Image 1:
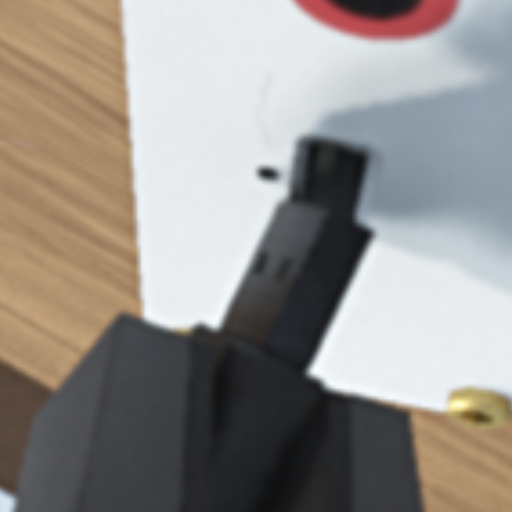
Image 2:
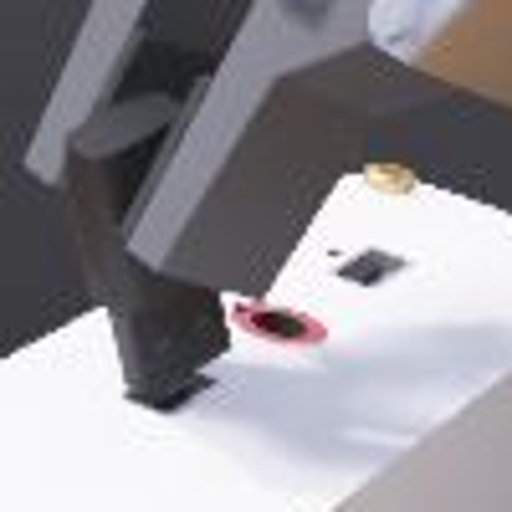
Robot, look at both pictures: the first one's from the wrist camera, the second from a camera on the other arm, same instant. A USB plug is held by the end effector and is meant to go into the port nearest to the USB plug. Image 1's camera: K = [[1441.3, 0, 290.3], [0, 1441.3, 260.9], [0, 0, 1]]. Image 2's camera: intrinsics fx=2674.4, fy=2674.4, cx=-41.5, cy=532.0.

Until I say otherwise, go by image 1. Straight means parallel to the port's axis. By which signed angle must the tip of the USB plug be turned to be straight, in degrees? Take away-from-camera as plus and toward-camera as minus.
+21°
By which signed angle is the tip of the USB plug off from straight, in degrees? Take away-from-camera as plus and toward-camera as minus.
-21°
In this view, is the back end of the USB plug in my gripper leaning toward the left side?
Yes
